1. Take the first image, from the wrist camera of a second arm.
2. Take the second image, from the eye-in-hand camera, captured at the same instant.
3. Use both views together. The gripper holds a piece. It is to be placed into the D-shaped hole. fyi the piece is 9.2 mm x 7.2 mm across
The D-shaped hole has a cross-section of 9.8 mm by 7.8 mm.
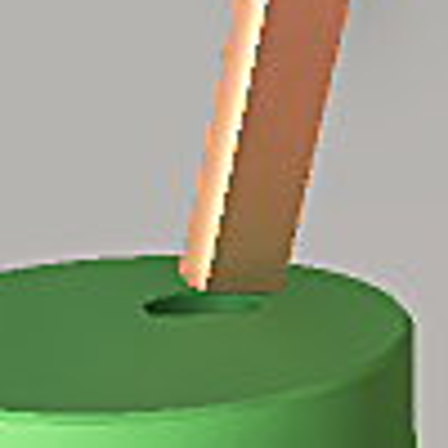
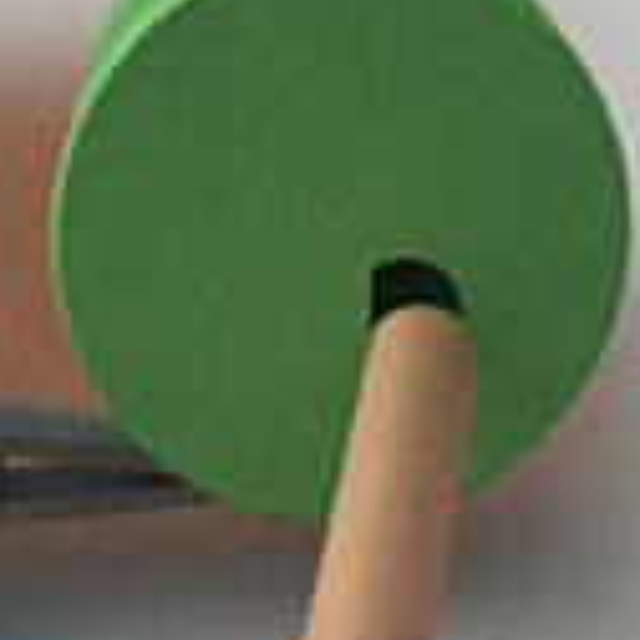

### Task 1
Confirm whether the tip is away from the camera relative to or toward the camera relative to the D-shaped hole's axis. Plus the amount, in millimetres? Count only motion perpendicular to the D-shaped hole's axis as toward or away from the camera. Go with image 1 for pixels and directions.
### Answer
1.3 mm away
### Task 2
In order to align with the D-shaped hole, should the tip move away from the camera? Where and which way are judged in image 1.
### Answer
no
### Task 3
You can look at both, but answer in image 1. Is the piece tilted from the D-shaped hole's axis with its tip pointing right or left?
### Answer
left
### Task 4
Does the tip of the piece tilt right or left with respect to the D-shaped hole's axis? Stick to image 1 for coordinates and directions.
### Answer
left
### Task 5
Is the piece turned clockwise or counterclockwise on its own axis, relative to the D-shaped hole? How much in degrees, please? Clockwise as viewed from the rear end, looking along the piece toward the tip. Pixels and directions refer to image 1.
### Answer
25° counterclockwise
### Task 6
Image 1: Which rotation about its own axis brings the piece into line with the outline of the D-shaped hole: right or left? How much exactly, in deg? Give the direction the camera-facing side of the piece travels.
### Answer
25° left
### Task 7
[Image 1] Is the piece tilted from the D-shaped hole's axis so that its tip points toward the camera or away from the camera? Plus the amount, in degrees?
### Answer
10° away
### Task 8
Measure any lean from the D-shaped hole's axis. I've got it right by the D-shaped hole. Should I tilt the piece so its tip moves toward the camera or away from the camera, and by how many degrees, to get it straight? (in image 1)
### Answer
Tip toward the camera, 10°
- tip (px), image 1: [230, 279]
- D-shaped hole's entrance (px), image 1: [202, 304]
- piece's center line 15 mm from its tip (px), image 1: [265, 122]
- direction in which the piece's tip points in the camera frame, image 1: [-0.25, 0.87, 0.43]
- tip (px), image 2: [422, 355]
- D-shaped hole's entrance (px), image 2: [405, 318]
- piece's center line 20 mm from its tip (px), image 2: [396, 488]
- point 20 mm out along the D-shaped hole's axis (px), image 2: [422, 391]
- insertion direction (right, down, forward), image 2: [0.00, -0.49, 0.87]
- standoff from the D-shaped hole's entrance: 1.8 mm
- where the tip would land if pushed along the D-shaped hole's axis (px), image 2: [421, 349]
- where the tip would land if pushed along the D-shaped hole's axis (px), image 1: [231, 299]
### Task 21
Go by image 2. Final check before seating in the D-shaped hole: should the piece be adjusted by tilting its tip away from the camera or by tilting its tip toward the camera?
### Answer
It should be adjusted by tilting its tip 11° away from the camera.
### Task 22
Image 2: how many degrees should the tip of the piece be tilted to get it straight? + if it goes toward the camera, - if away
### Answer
-11°
